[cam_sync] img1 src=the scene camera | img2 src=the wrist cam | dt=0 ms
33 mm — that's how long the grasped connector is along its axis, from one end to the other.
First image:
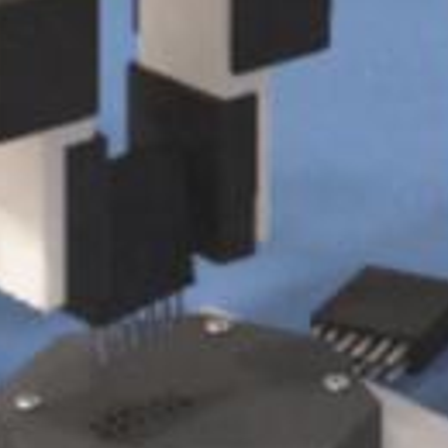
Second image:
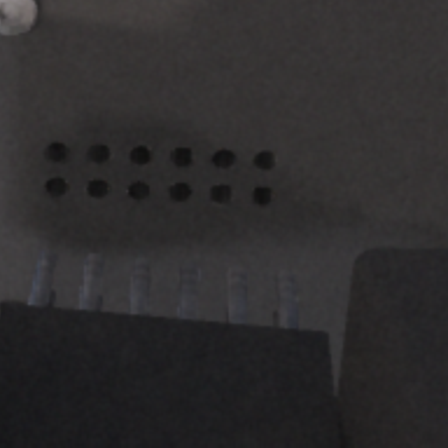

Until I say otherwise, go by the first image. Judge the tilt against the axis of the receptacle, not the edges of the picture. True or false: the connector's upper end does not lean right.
true
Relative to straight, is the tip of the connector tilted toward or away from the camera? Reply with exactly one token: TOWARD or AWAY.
AWAY
